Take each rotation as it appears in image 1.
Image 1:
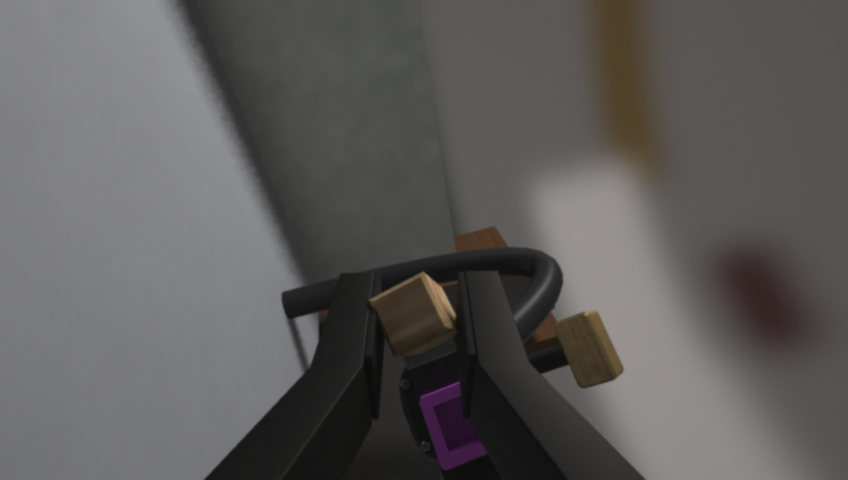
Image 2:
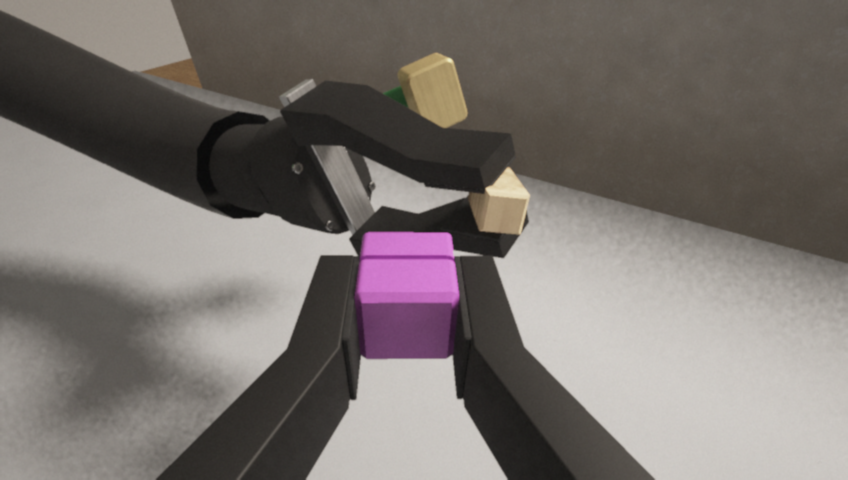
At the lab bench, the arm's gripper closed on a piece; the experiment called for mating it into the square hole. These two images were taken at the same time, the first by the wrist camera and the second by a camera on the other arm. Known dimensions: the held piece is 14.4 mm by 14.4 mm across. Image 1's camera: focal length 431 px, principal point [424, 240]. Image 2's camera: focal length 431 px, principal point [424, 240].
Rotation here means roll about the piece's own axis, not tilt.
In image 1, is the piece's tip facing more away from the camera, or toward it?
away

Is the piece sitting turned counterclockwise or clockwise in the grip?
counterclockwise
